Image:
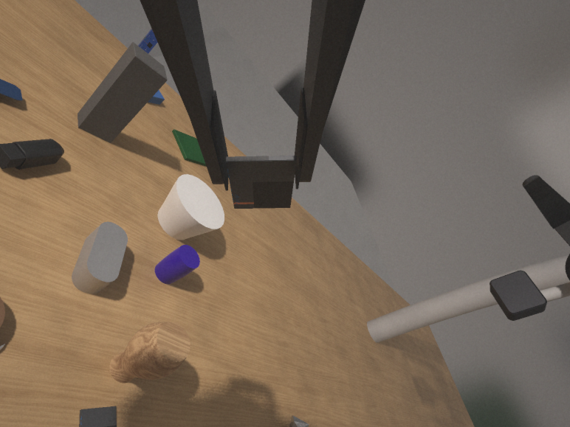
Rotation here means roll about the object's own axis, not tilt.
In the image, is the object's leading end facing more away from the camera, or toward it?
away
